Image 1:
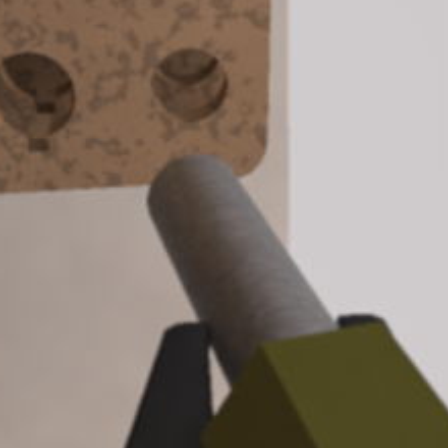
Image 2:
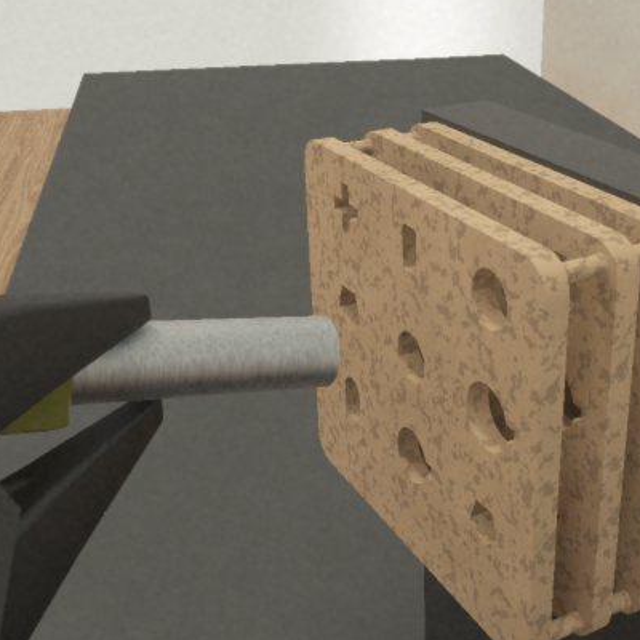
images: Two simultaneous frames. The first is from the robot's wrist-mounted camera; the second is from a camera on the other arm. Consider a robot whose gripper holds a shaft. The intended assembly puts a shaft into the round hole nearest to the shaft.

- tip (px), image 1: (192, 197)
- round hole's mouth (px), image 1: (189, 86)
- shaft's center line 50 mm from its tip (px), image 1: (298, 384)
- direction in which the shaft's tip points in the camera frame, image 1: [-0.18, -0.57, 0.80]
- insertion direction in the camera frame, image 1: [0.03, -0.59, 0.81]
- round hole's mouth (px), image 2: (488, 299)
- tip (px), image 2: (323, 351)
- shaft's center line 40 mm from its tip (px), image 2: (139, 360)
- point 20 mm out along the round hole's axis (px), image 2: (415, 318)
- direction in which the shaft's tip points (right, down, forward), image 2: [0.84, -0.01, 0.55]
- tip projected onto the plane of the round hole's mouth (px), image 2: (492, 307)
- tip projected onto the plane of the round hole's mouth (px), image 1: (182, 94)
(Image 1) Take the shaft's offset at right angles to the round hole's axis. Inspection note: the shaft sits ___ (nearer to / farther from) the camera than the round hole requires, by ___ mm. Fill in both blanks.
Farther from, 2 mm
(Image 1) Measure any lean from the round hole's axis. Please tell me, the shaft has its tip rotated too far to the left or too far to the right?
Too far to the left.
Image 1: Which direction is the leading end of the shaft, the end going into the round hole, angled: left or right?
left
